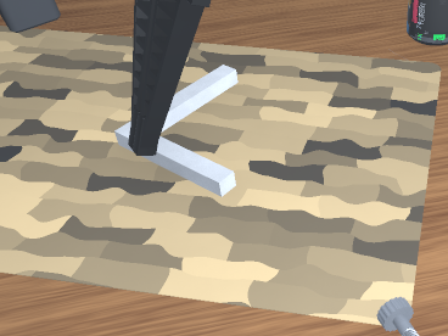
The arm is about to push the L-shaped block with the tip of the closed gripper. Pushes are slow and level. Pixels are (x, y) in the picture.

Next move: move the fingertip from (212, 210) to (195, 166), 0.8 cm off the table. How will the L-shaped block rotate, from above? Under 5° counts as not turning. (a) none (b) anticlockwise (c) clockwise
b
